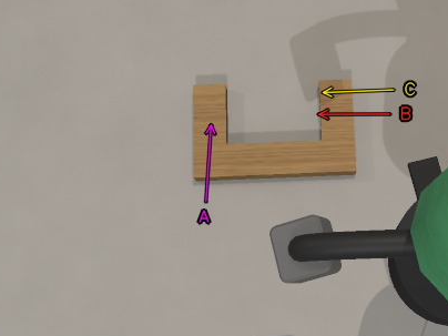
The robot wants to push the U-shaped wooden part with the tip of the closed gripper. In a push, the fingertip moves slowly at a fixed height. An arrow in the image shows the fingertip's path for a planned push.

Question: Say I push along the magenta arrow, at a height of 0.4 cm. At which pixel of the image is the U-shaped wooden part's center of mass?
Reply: (274, 139)

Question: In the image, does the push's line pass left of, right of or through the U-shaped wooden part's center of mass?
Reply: Left of it

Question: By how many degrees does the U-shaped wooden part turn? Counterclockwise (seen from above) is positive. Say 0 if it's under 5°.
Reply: -29
